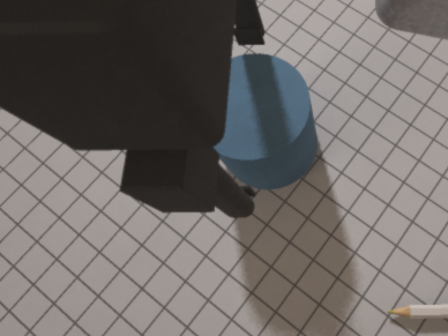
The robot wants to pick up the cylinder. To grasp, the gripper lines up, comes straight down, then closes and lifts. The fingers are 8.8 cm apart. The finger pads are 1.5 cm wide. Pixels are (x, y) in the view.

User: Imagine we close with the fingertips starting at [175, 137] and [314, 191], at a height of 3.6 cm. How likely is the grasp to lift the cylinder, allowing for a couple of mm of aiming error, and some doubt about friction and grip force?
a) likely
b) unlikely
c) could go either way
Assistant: c
